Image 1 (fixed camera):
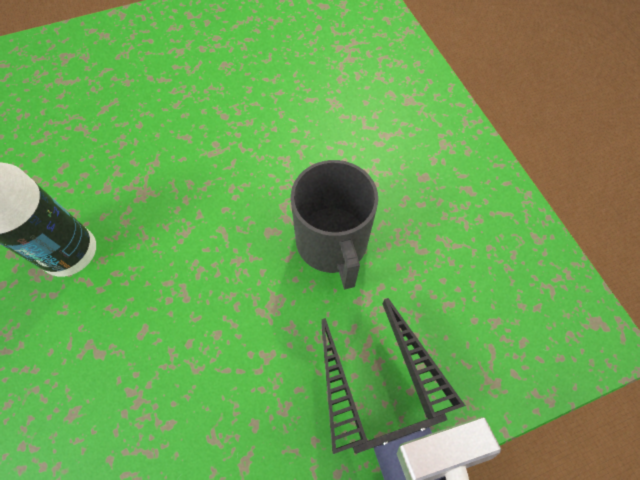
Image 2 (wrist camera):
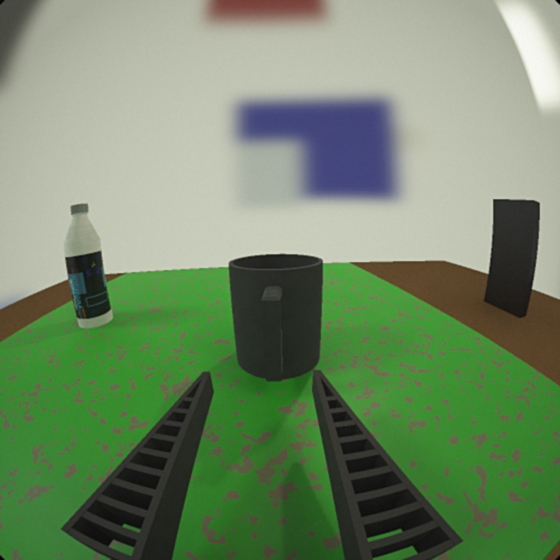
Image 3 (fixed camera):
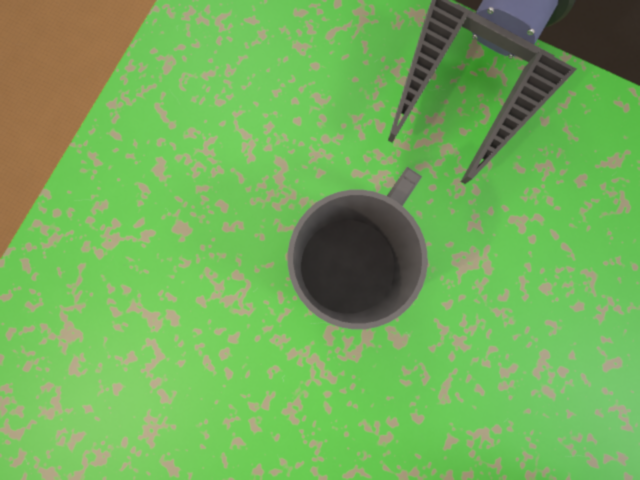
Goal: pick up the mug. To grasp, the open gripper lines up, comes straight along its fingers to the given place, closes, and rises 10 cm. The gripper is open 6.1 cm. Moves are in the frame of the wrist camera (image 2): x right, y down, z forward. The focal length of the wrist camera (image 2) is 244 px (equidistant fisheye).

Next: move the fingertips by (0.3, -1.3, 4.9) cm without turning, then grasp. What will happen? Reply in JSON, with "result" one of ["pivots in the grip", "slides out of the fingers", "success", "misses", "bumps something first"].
{"result": "success"}

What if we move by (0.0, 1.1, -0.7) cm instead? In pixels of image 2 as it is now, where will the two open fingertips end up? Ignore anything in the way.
(210, 403) and (313, 402)

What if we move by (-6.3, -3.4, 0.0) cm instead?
(122, 322) and (206, 325)
